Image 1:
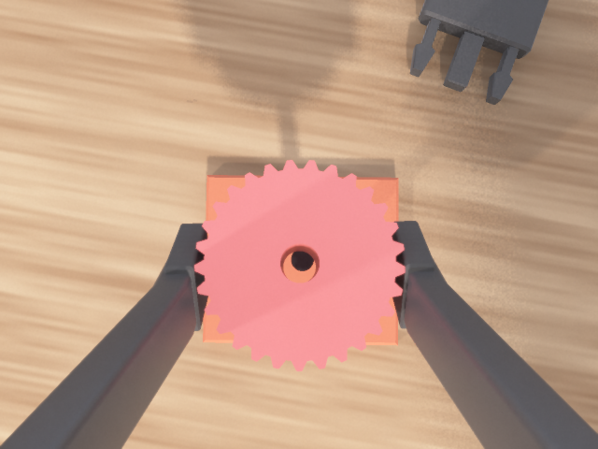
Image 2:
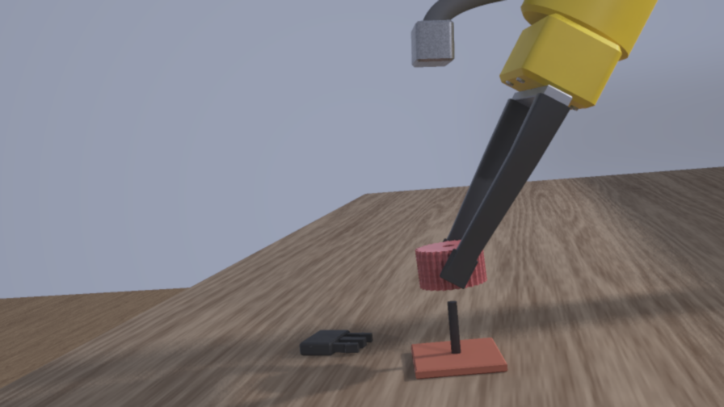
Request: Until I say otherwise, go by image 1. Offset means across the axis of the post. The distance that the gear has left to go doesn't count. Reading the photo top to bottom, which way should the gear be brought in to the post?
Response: Toward the top
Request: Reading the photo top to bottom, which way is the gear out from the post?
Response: Toward the bottom
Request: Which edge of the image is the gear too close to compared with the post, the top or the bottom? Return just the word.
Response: bottom
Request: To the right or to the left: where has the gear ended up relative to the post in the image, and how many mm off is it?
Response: To the left, 0.7 mm
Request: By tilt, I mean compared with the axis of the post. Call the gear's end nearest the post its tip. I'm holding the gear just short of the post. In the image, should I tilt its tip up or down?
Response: Up
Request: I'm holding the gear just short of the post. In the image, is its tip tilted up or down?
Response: Down
